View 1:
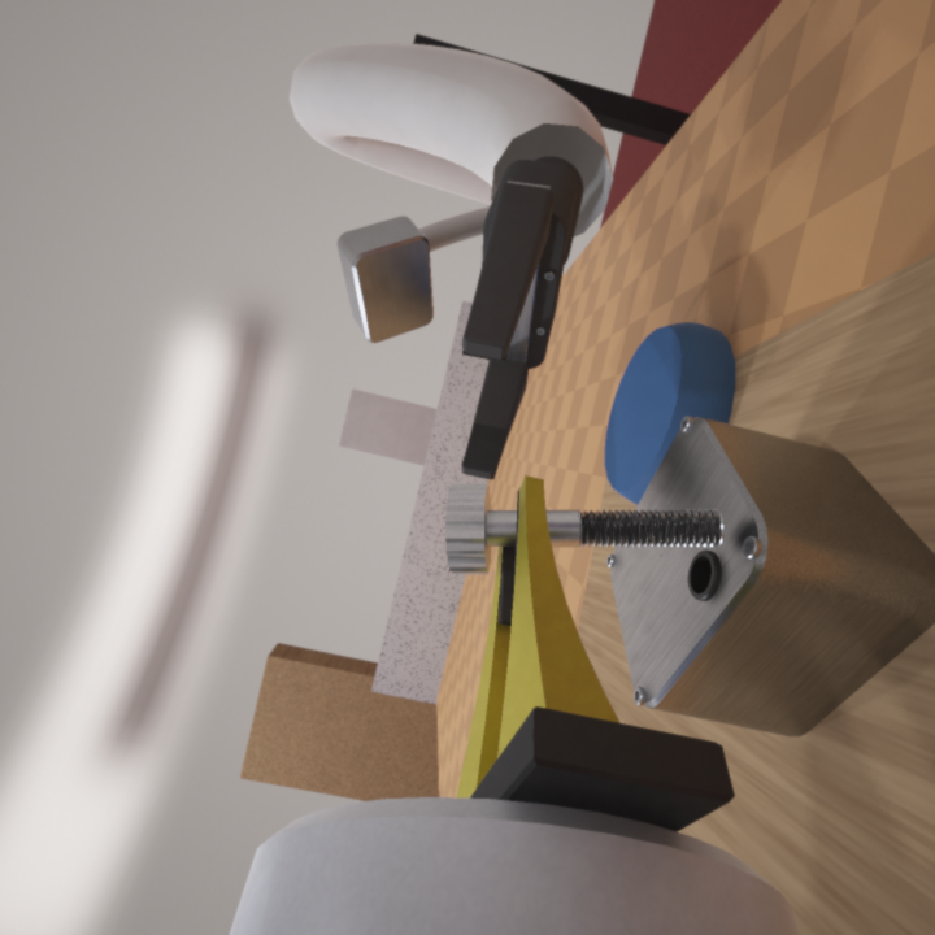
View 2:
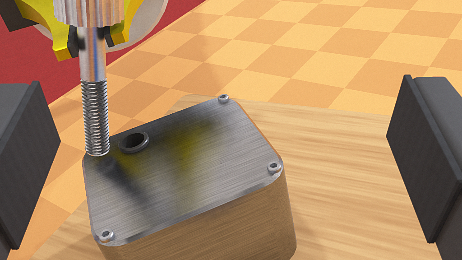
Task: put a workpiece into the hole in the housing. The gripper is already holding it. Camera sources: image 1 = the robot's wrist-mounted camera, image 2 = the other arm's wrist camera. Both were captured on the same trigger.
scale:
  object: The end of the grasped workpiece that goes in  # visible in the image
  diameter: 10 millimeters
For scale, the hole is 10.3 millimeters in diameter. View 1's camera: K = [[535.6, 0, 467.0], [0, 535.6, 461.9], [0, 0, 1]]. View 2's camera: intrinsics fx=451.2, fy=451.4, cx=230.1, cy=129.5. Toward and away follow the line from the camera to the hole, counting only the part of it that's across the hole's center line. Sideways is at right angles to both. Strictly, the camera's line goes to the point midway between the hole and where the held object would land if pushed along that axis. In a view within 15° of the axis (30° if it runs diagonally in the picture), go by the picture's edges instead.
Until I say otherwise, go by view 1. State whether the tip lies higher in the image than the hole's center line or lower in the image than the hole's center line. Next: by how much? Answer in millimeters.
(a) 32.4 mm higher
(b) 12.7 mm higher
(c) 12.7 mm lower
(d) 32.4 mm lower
b

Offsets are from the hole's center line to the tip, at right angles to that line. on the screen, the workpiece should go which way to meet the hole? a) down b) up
a

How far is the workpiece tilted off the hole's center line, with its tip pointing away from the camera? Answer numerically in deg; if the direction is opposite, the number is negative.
-12

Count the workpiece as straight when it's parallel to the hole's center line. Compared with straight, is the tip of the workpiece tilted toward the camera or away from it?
The tip is tilted 12° toward the camera.

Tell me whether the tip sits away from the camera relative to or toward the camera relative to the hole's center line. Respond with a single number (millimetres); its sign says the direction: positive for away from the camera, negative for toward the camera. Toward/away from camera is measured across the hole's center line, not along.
-8.3

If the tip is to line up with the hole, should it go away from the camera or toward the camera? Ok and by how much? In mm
8.3 mm away

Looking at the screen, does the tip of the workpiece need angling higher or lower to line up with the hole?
Lower
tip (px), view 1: (718, 528)
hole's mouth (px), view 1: (700, 574)
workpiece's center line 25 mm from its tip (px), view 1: (616, 528)
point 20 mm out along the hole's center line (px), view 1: (629, 558)
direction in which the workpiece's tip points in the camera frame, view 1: [0.99, -0.02, -0.12]
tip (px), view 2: (97, 150)
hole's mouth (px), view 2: (133, 140)
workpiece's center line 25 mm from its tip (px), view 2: (94, 98)
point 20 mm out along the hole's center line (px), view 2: (117, 102)
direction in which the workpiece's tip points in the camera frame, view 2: [-0.11, 0.85, 0.52]
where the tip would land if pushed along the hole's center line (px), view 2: (99, 154)
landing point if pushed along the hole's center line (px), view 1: (727, 530)
